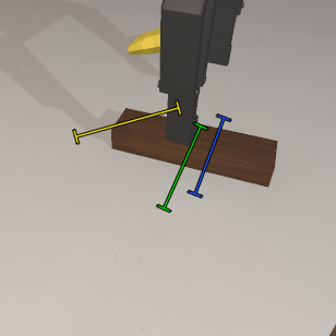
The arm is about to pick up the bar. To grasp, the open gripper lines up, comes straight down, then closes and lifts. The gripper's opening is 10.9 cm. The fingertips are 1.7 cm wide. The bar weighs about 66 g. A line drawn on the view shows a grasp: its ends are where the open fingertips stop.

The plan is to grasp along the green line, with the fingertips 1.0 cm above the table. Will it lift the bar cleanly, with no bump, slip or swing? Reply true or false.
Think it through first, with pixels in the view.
Open fingertips: (163, 208) and (200, 126)
Way in: clear.
The fingers overlap it by 1.2 cm from their tips.
Width at the pads: 3.6 cm
Once gripped, the pads press on it head-on.
Weight: about 66 g
Center of mass: (192, 144), 0.1 cm horizontally from the middle of where it's gripped
The pads can hold that.
Answer: true
